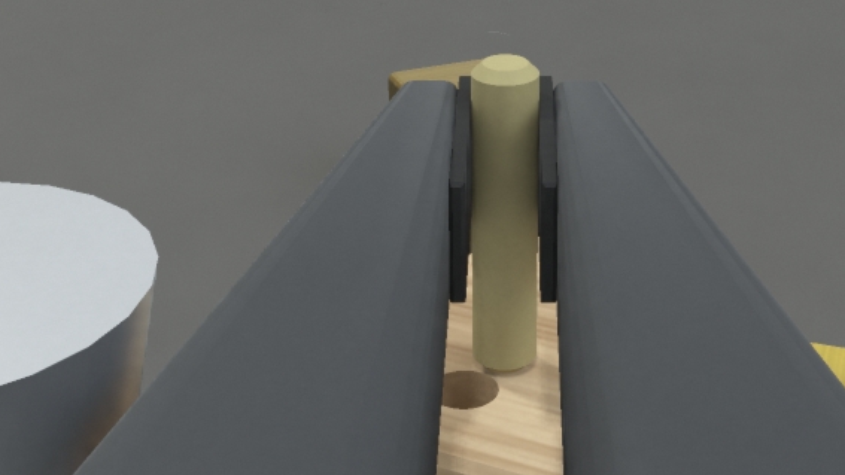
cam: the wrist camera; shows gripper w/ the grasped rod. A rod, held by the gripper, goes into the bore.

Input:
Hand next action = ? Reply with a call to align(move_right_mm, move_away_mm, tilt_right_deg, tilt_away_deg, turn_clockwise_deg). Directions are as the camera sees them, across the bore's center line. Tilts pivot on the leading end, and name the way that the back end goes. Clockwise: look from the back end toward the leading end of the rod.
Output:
align(-4.5, -5.4, 0, 0, 0)
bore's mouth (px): [464, 389]
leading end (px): [504, 361]
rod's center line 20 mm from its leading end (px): [504, 204]
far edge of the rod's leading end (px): [504, 350]
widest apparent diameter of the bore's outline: 69 px
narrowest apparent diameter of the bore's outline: 39 px
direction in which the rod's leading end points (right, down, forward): [0.00, 0.93, 0.36]

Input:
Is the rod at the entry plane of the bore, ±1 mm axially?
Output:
yes
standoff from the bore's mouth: 0.1 mm
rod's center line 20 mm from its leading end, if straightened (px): [504, 204]
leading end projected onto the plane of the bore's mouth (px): [504, 362]
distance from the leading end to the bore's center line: 7.1 mm
